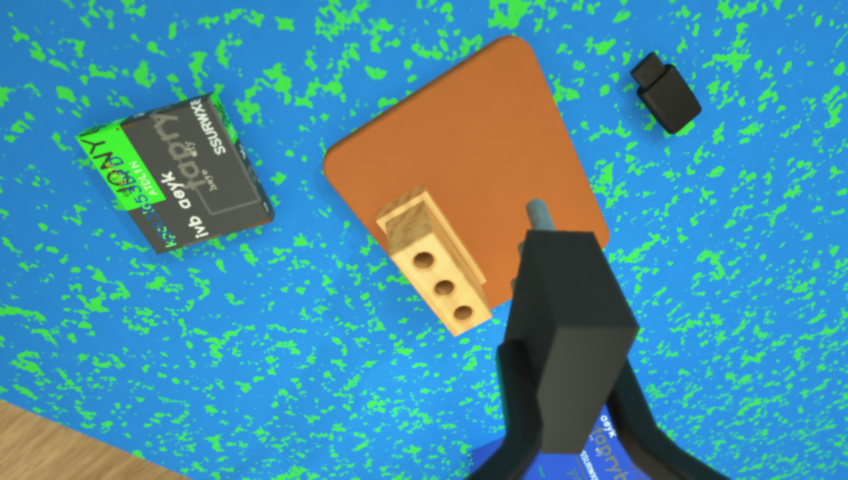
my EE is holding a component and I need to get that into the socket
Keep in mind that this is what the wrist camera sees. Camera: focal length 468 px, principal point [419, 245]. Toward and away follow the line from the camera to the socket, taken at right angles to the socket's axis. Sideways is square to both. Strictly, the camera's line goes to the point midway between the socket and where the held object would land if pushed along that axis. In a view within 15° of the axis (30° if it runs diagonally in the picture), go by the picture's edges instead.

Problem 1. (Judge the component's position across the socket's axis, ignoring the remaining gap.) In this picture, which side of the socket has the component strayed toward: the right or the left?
It has strayed toward the right.
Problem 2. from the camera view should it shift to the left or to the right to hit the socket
to the left
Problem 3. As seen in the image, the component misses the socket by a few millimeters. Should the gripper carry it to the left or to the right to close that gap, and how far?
To the left, 24.7 mm
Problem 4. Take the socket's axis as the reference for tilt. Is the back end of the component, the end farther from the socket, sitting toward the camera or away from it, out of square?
Away from it
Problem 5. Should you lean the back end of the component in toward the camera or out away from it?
toward
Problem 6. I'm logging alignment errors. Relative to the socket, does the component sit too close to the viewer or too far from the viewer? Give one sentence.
It sits too close to the viewer.
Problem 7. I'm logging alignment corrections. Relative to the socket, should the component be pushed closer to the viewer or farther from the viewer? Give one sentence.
It should be pushed farther from the viewer.
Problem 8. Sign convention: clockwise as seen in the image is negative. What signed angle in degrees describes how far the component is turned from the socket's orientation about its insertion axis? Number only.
-32
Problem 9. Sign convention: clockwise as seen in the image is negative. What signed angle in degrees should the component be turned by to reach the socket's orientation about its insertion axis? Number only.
32
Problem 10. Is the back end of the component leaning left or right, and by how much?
Left, 9°
